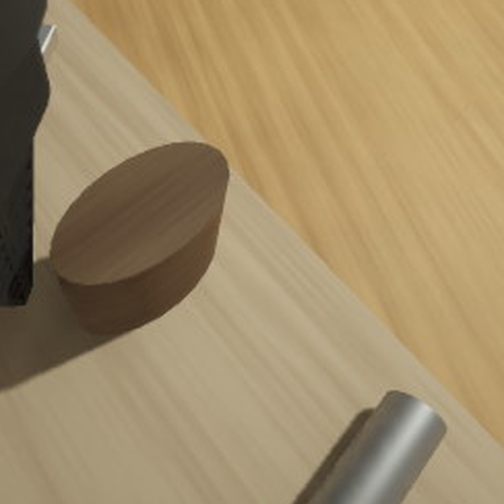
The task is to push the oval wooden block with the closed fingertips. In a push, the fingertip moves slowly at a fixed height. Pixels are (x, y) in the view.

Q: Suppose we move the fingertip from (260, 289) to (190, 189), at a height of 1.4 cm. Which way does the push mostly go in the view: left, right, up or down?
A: up

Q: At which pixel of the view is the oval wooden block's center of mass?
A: (145, 242)

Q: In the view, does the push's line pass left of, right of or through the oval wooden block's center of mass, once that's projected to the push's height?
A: Right of it

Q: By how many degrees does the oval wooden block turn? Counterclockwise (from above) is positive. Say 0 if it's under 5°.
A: 49
